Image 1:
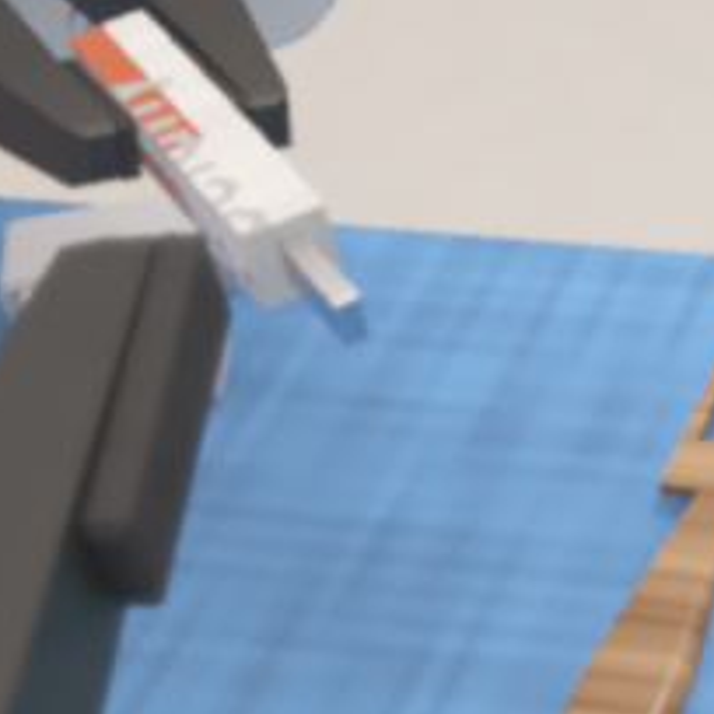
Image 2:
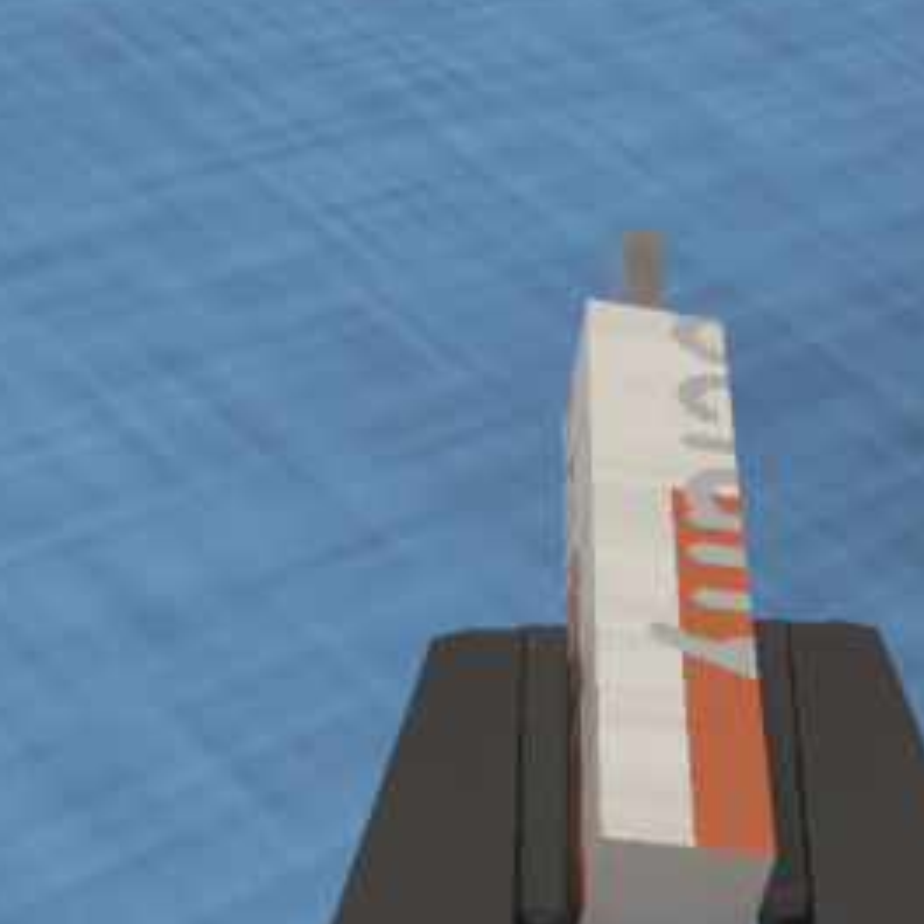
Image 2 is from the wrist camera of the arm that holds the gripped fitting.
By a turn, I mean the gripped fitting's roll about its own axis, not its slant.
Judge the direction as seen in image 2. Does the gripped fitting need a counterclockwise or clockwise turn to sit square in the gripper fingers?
Counterclockwise
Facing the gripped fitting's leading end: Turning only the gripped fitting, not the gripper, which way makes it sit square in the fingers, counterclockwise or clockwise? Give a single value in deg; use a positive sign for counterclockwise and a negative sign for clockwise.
-12
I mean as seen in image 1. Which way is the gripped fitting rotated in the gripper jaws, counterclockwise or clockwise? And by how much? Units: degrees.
Counterclockwise, 12°
